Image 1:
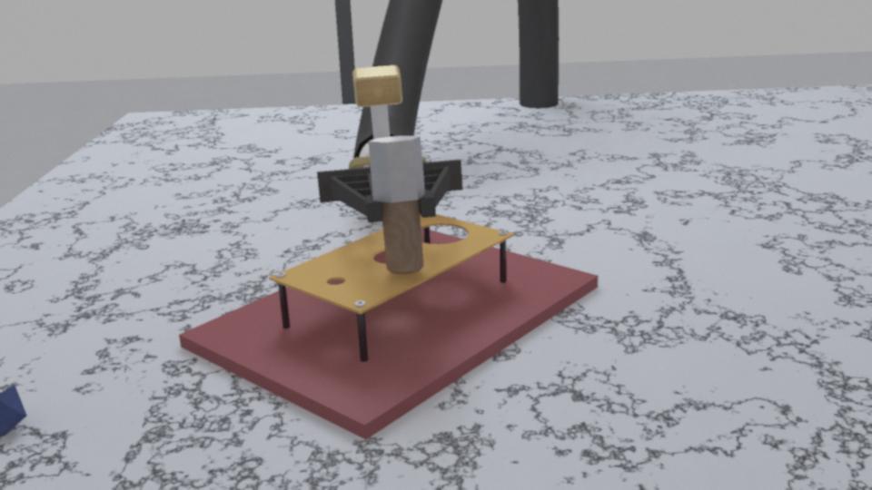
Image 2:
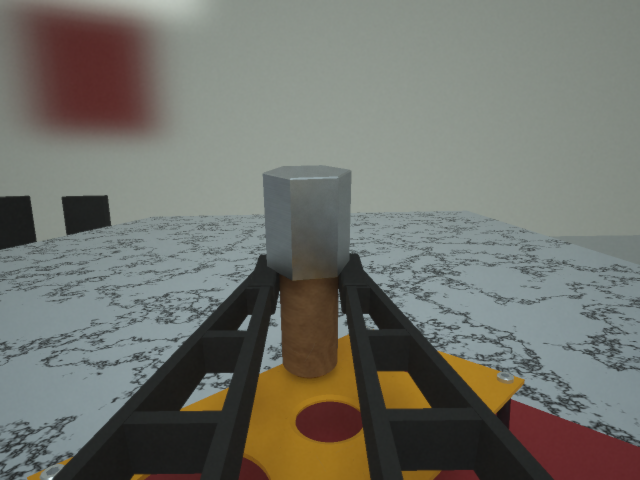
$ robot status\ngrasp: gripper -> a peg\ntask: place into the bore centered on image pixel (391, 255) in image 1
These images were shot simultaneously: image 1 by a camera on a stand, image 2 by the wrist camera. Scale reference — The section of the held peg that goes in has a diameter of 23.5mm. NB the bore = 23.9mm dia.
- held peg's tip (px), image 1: [405, 270]
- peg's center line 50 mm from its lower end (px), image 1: [398, 191]
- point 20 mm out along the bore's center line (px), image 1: [389, 227]
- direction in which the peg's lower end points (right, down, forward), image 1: [0.07, 0.97, 0.22]
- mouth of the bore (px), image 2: [329, 417]
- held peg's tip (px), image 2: [310, 363]
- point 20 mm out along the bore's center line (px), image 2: [328, 363]
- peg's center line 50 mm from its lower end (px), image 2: [308, 254]
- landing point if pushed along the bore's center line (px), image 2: [310, 370]
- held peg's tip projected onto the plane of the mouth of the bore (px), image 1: [405, 274]

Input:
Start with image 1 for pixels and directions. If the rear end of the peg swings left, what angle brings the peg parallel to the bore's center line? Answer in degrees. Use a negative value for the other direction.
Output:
-2

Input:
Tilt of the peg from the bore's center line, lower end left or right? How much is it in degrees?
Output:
right, 2°

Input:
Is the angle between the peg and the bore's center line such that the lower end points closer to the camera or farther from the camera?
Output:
closer

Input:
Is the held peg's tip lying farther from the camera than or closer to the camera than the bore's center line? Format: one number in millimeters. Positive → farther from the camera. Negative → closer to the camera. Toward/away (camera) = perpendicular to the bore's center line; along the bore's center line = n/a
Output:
-32.5

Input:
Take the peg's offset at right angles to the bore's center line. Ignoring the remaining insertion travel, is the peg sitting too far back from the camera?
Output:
No.

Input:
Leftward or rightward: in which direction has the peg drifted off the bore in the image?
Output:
Rightward
